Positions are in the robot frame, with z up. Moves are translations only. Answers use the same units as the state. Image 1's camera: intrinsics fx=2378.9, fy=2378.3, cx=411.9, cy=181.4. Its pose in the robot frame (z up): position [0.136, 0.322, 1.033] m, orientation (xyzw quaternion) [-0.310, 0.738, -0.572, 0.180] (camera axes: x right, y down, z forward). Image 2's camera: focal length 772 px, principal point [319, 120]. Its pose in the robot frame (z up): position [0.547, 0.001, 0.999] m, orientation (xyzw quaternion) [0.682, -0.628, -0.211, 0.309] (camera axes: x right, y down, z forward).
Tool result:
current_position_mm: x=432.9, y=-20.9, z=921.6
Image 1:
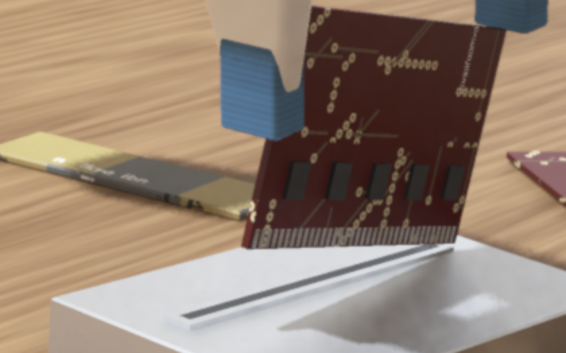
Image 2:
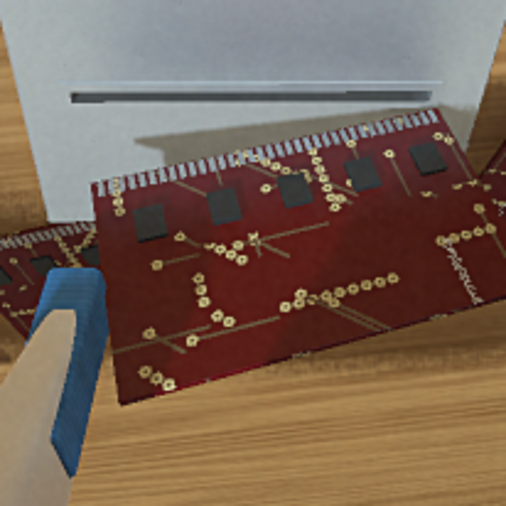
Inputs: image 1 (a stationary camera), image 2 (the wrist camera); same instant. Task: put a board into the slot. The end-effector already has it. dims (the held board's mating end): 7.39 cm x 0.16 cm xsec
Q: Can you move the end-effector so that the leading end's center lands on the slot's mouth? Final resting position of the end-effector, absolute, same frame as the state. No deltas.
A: x=439.1, y=-17.5, z=913.5
